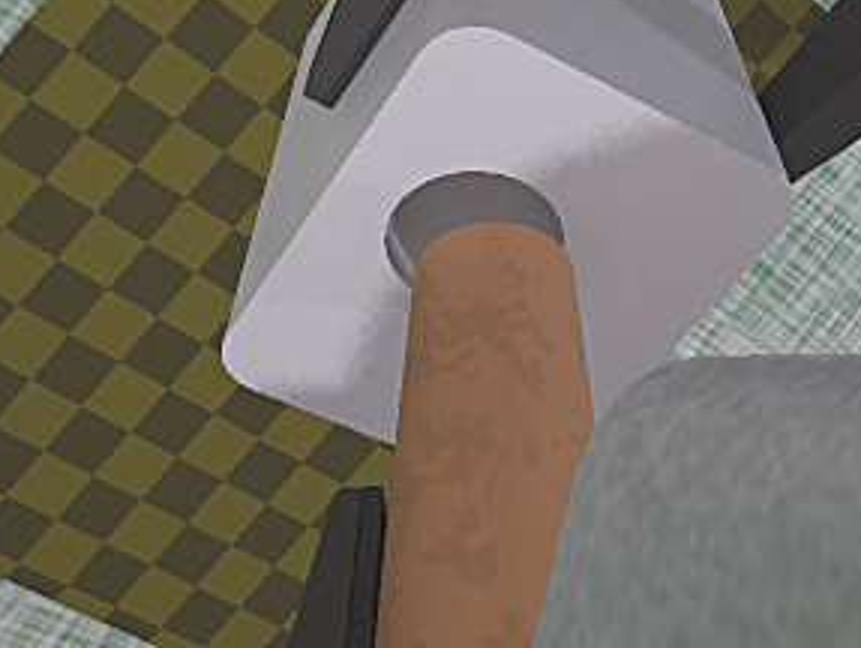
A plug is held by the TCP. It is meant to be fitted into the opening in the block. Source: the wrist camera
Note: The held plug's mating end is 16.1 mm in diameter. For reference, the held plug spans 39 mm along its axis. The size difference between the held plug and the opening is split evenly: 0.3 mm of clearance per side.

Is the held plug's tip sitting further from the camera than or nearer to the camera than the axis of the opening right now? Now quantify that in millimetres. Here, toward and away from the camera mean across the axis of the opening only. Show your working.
Tip at x=494, y=277, opening at x=474, y=242
Gap along the axis ≈ 2.7 mm
Pushed straight in, it lands at x=493, y=256
Its miss has a component of 14.2 px further from the camera
Scale that way ≈ 8.16 px/mm
Offset = 14.2 / 8.16 = 1.7 mm
Answer: further, 1.7 mm
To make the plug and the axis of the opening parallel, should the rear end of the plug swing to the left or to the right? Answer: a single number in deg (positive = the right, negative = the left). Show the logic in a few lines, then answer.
Tip at x=494, y=277
20 mm back along its center line: x=496, y=494
If it were straight, that would be at x=496, y=476
The difference has a component of 0.3 px to the right
At about 13.34 px/mm, that's 0.3 / 13.34 = 0.0 mm
Its rear end leans asin(0.0 / 20) = 0° that way
Answer: 0
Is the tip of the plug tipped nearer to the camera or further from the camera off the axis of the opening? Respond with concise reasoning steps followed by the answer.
Tip at x=494, y=277
20 mm back along its center line: x=496, y=494
If it were straight, that would be at x=496, y=476
The difference has a component of 19.1 px further from the camera
At about 8.83 px/mm, that's 19.1 / 8.83 = 2.2 mm
Its rear end leans asin(2.2 / 20) = 6° that way, so its tip points nearer to the camera
Answer: nearer
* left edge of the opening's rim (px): x=384, y=242
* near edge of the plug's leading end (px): x=494, y=222
